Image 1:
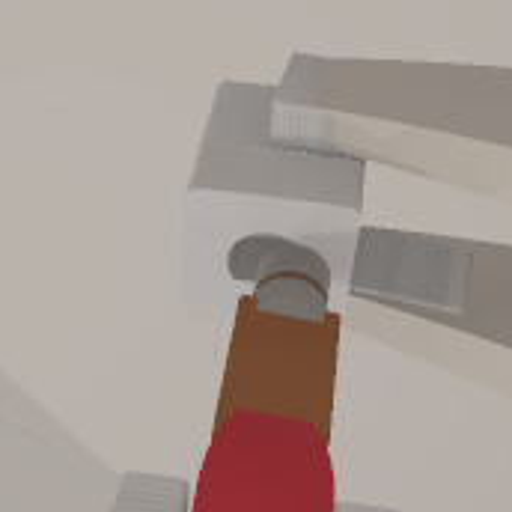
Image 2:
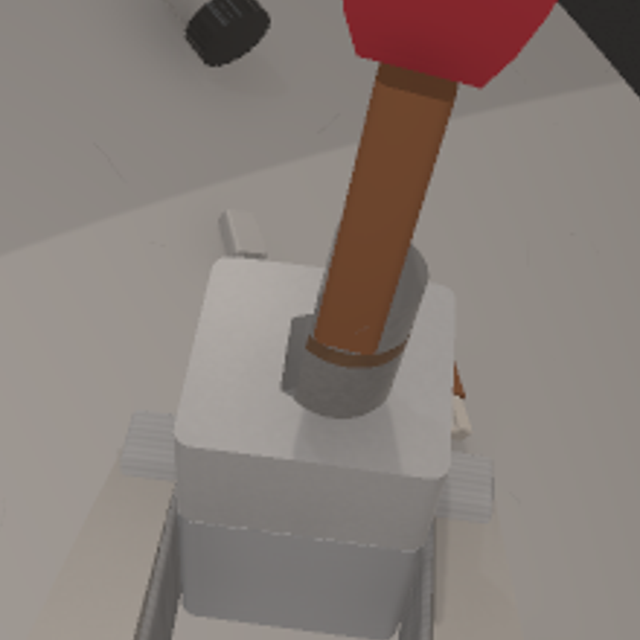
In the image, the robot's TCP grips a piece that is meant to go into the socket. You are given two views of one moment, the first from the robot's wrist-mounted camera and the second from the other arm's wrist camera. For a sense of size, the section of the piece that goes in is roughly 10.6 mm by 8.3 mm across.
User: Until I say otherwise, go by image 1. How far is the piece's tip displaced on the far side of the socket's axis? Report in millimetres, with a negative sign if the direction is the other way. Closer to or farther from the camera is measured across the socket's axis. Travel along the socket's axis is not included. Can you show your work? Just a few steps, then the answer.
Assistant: Image 1: leading end at x=294, y=272, socket at x=267, y=264
Image 2: leading end at x=334, y=375, socket at x=323, y=358
Let g be the gap along the axis, d the offset away from image 1's camera, and s the offset to the right in image 1
s ≈ 4.2 mm
In image 1 it looks 0.5 mm out along the axis: 0.63 g + 0.78 d - 0.02 s = 0.5
In image 2 it looks 1.2 mm across the axis (right is positive): -1.0 d - 0.03 s = 1.2
Solving: g = 2.6 mm, d = -1.3 mm
=> -1.3

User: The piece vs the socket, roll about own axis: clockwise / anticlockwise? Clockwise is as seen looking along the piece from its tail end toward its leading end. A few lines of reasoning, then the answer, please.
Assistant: Across its leading end, its midline runs from x=260, y=266 to x=328, y=279
Matched to the socket, that would run from x=260, y=268 to x=328, y=277
So it's rolled about 5° clockwise
=> clockwise

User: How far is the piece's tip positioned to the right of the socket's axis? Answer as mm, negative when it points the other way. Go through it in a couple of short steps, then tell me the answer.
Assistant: Leading end at x=294, y=272, socket at x=267, y=264
Gap along the axis ≈ 2.5 mm
Pushed straight in, it lands at x=296, y=262
Its miss has a component of 28.2 px to the right
Scale that way ≈ 6.78 px/mm
Offset = 28.2 / 6.78 = 4.2 mm
=> 4.2

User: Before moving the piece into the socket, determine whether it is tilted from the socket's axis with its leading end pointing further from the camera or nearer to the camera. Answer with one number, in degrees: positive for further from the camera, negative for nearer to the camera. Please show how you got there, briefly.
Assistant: If it were straight, the piece would be seen about 39° from end-on
It's seen about 35° from end-on
Its tail end leans 39 - 35 = 4° nearer to the camera, so its leading end points further from the camera
=> 4

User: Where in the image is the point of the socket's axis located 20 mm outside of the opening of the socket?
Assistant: x=251, y=355

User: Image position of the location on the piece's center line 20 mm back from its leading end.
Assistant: x=282, y=357

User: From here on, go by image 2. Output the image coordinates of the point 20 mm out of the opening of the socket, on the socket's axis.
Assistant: x=345, y=197

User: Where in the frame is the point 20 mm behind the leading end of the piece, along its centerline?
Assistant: x=379, y=212

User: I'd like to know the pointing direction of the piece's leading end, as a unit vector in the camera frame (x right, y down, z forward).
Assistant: [-0.14, 0.48, 0.87]

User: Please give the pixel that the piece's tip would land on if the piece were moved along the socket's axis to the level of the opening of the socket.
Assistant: x=332, y=392

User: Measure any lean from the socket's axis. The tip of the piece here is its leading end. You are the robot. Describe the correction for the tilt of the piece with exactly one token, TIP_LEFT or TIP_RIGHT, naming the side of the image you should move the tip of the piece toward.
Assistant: TIP_RIGHT

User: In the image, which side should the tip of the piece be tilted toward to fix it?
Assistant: Right
